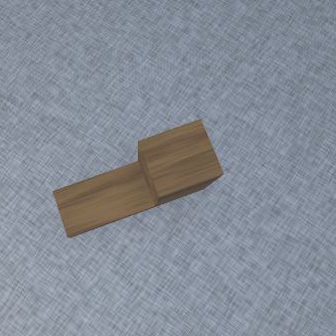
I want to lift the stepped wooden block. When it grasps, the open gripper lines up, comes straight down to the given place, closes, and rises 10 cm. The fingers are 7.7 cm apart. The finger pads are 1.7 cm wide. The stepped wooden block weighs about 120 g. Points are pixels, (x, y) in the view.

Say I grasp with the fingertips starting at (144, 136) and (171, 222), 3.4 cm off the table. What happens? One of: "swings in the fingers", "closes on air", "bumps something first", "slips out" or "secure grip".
secure grip
